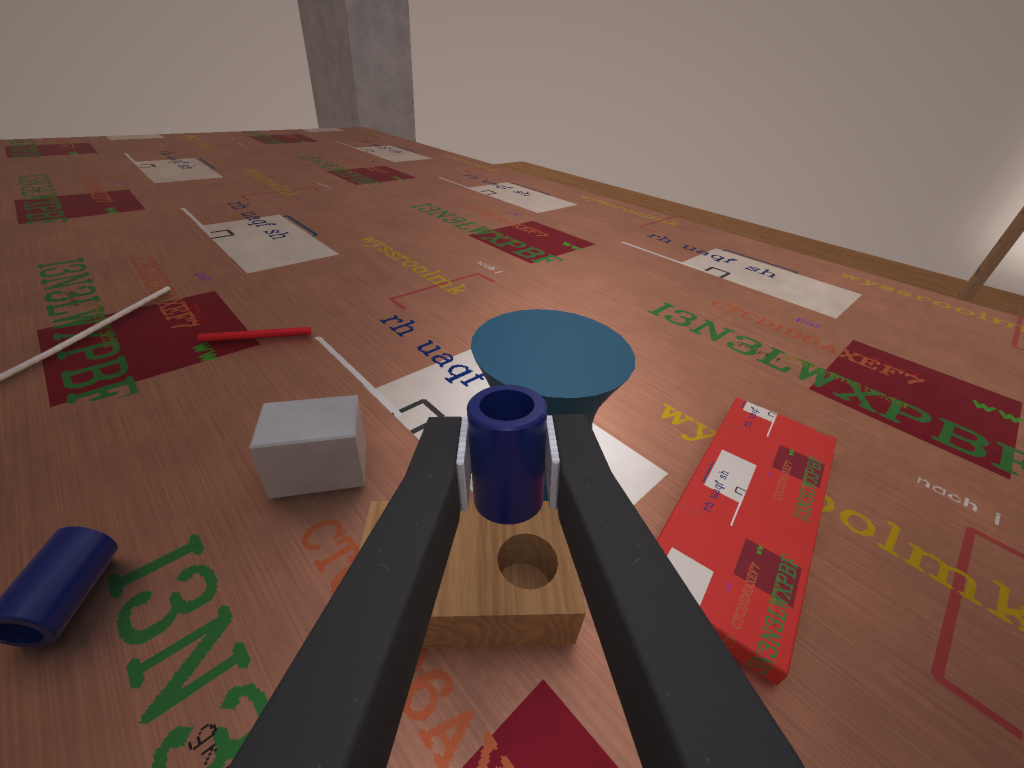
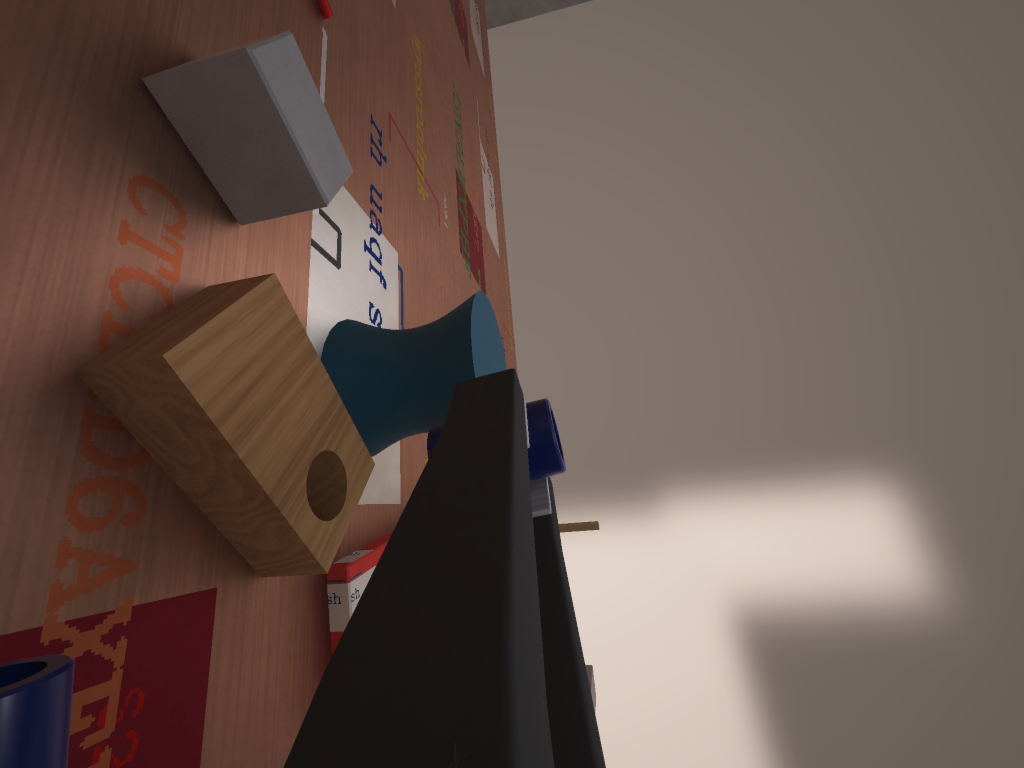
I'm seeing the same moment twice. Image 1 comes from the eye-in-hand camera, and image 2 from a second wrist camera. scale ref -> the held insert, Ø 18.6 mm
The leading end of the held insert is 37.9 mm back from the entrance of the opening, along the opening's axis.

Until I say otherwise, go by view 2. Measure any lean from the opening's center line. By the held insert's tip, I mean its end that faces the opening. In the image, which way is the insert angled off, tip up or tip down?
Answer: Tip down
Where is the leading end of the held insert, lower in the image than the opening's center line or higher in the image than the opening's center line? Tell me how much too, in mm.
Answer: 3.2 mm higher
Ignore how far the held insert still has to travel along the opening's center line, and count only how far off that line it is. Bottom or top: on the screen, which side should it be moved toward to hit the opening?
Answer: bottom
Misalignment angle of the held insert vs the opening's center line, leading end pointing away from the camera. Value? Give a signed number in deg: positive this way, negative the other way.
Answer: -1
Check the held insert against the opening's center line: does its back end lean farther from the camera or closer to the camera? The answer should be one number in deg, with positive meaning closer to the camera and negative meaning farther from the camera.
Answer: -1
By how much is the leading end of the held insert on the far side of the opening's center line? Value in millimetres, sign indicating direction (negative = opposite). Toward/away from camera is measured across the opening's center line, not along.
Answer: -9.7
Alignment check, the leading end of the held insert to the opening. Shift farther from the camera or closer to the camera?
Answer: Farther
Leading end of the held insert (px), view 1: (508, 496)
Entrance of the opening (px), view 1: (527, 559)
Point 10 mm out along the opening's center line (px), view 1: (530, 542)
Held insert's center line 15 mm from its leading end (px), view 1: (507, 453)
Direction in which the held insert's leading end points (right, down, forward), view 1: [0.02, 0.85, 0.52]
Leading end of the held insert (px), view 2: (441, 461)
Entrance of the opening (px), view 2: (328, 485)
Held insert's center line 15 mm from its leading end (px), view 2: (498, 448)
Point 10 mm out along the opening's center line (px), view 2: (360, 481)
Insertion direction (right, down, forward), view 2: [-0.98, 0.13, 0.18]
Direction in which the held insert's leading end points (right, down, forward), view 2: [-0.96, 0.24, 0.14]
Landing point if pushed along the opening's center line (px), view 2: (306, 475)
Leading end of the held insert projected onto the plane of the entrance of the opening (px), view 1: (500, 574)
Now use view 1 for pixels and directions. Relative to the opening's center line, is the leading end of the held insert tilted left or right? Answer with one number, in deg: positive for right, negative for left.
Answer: 5
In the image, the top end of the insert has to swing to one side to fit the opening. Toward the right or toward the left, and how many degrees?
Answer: Toward the right, 5°
